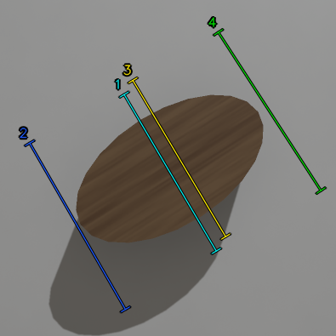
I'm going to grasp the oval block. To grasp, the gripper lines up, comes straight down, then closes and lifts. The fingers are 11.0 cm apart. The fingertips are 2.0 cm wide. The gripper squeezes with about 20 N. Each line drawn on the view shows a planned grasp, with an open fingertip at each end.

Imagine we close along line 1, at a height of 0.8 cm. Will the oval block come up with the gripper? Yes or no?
Yes
